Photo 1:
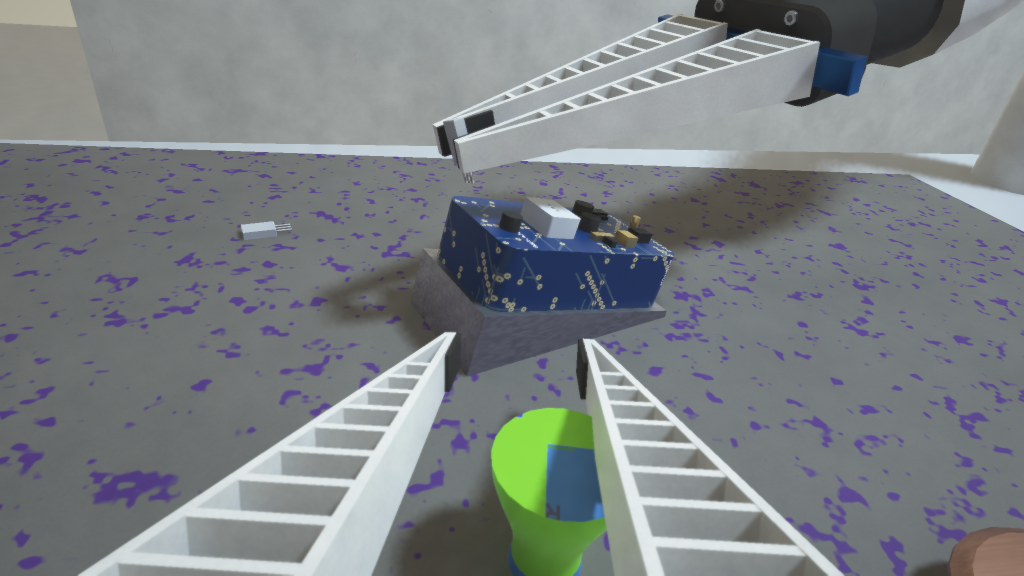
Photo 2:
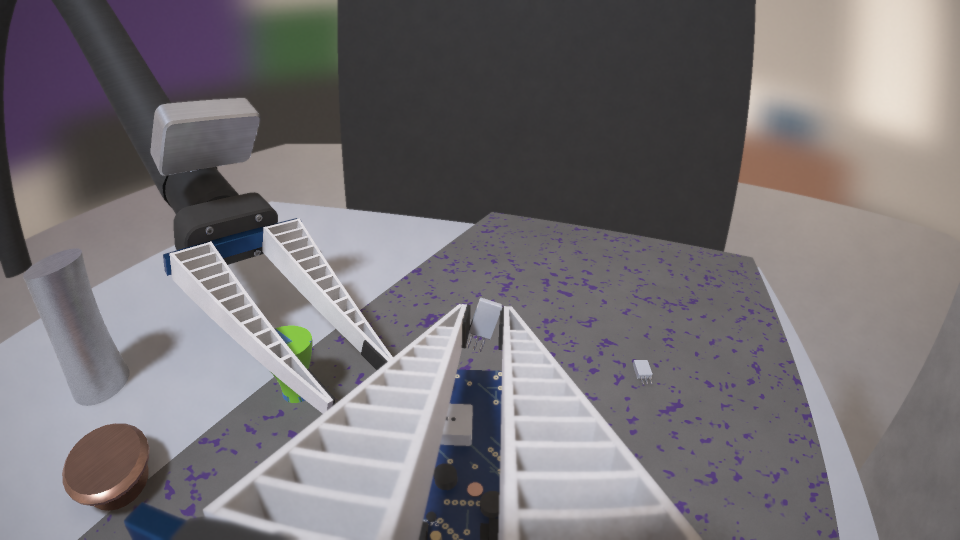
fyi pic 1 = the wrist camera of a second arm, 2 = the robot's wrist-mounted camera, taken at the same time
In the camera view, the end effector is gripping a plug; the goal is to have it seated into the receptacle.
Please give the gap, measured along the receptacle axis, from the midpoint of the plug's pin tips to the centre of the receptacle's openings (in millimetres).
2.7

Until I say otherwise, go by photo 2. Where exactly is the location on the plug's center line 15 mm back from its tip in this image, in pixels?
(486, 315)

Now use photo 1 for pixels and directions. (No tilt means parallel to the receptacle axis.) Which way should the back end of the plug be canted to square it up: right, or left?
It should be canted right.

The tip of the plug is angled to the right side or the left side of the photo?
It is angled to the right side.

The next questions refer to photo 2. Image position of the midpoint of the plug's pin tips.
(473, 349)

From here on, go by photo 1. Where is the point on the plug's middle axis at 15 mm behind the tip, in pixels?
(457, 137)

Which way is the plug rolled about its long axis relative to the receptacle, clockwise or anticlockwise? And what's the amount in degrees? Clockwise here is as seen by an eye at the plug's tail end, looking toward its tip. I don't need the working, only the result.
1.9° clockwise

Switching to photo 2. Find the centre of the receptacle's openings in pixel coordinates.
(446, 418)

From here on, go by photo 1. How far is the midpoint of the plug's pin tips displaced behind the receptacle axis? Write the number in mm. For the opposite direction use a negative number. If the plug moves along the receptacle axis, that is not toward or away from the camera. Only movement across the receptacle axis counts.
-11.1

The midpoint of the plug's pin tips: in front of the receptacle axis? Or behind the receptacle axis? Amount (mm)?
11.1 mm in front

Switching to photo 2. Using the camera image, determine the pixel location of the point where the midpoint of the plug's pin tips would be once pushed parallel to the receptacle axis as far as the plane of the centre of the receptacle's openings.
(473, 354)

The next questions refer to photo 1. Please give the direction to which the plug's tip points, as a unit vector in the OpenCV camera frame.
[0.23, 0.91, 0.35]

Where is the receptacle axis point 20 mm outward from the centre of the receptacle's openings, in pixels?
(571, 152)

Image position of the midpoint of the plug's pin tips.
(469, 182)

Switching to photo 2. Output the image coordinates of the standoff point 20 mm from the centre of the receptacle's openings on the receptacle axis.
(442, 385)

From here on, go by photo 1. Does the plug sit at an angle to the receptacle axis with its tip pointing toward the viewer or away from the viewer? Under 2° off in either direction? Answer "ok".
ok

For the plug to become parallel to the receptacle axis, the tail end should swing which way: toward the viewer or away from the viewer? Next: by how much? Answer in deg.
1.0° toward

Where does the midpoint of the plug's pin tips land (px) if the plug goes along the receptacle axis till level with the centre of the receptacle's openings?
(467, 190)

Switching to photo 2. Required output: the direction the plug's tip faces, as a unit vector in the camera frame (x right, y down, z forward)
[-0.33, 0.92, 0.24]

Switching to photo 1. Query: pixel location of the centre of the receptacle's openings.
(552, 207)

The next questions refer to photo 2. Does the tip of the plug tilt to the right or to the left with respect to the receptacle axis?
Left

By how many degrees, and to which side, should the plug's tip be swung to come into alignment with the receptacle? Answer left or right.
20.0 degrees, right
